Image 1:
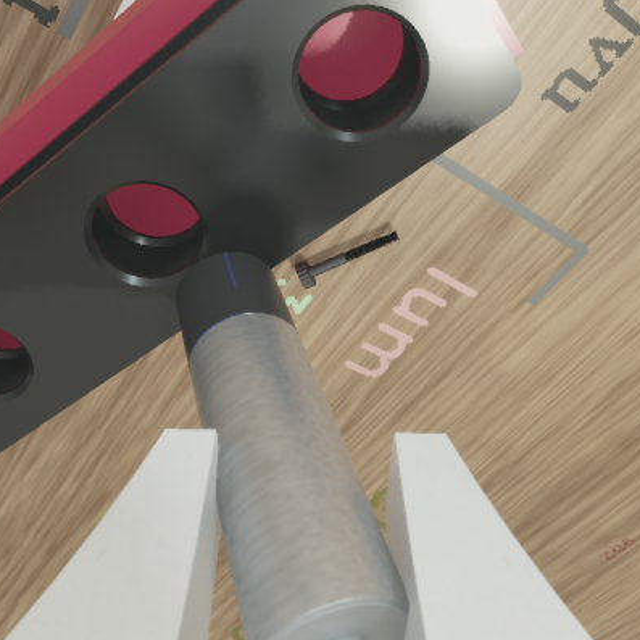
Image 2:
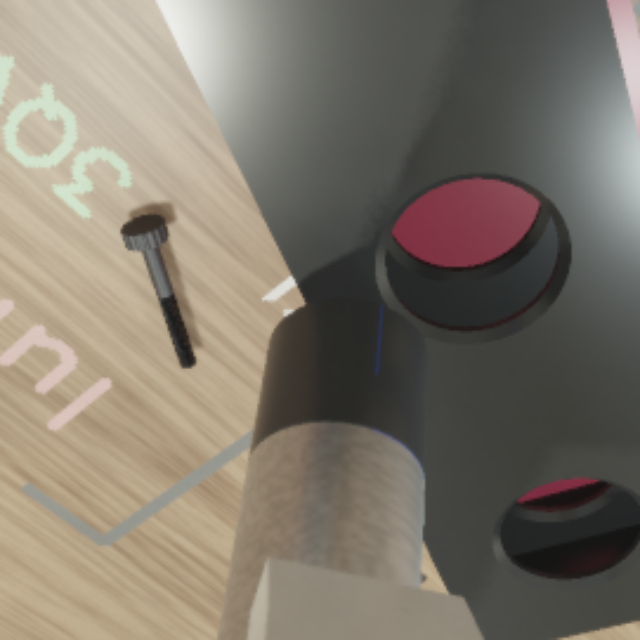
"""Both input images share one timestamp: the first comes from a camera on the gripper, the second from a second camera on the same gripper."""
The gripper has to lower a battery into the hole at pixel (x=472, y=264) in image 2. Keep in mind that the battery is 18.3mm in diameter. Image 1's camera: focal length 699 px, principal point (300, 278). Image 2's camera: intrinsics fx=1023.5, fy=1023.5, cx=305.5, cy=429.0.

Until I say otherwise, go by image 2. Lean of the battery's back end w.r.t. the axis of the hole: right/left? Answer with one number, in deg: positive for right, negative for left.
-5
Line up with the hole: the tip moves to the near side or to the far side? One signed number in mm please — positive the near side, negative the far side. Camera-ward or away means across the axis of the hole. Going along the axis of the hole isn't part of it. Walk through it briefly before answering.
Image 2: tip at (348, 355), hole at (472, 264)
Image 1: tip at (226, 294), hole at (147, 236)
Let g be the gap along the axis, d the offset away from image 2's camera, and s the offset to the right in image 2
s ≈ -14.5 mm
In image 2 it looks 7.5 mm out along the axis: 0.51 g + 0.86 d + 0.11 s = 7.5
In image 1 it looks 7.0 mm out along the axis: 0.53 g - 0.52 d - 0.67 s = 7.0
Solving: g = 3.3 mm, d = 8.6 mm
So: 8.6
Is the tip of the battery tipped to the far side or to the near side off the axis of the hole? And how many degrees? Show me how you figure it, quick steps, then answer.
If it were straight, the battery would be seen about 35° from end-on
It's seen about 46° from end-on
Its back end leans 46 - 35 = 11° to the far side, so its tip points to the near side
So: 11° to the near side
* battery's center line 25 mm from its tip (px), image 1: (256, 390)
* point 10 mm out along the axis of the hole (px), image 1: (140, 268)
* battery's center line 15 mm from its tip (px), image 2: (337, 458)
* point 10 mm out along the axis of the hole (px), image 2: (480, 313)
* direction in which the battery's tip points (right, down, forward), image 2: [0.10, -0.76, 0.64]
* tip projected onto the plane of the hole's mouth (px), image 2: (348, 338)
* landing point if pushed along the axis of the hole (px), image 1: (227, 283)
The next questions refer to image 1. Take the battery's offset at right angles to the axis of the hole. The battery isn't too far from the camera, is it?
Yes, it is.
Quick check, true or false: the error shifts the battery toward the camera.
False
